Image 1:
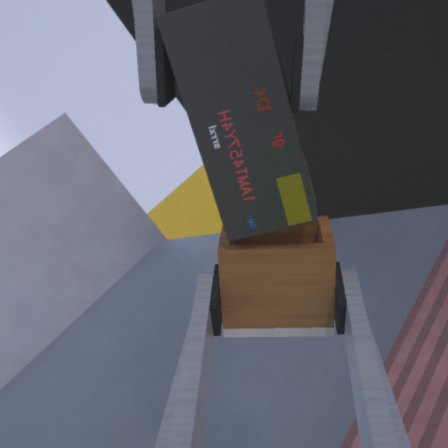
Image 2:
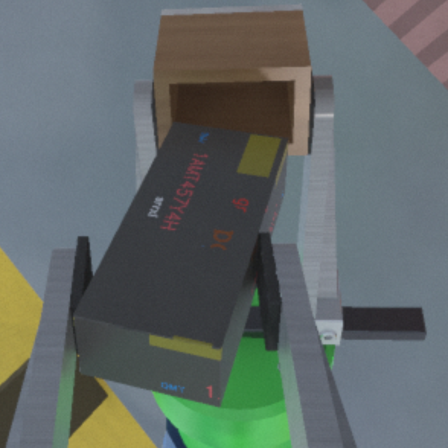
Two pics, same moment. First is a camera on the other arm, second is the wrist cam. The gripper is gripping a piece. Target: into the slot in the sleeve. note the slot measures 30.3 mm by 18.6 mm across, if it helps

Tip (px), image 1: (273,221)
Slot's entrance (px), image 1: (275,232)
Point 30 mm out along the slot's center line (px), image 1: (273,145)
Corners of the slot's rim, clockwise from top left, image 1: (233,222), (318,220), (323,243), (229,245)
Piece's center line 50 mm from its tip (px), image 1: (228,63)
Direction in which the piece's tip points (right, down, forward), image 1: [0.27, 0.89, 0.37]
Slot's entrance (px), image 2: (231,114)
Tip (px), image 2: (229,157)
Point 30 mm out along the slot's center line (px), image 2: (232,188)
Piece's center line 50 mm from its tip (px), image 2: (172,298)
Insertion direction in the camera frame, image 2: [0.11, -0.59, 0.80]
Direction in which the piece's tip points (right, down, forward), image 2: [0.33, -0.58, 0.75]
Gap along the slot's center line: 7.4 mm
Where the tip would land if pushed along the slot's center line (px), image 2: (229,139)
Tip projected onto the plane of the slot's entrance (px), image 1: (274,242)
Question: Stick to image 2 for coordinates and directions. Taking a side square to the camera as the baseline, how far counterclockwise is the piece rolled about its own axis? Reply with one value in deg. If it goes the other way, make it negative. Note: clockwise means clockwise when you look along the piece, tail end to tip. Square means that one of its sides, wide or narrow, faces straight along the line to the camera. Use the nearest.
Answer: +16
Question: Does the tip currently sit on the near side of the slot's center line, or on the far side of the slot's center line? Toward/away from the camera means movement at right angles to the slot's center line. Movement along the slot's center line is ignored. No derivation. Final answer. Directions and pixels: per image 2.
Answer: Far side
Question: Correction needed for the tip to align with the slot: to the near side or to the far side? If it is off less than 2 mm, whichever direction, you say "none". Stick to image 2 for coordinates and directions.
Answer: Near side
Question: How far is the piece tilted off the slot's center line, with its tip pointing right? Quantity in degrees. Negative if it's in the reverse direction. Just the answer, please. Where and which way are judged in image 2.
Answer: +13
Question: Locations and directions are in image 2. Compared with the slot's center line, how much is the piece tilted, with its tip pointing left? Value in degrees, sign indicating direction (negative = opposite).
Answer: -13
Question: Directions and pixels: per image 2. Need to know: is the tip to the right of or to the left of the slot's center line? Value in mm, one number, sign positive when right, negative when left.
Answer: -0.6
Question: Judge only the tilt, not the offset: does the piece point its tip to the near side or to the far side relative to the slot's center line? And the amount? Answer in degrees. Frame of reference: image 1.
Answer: 0°
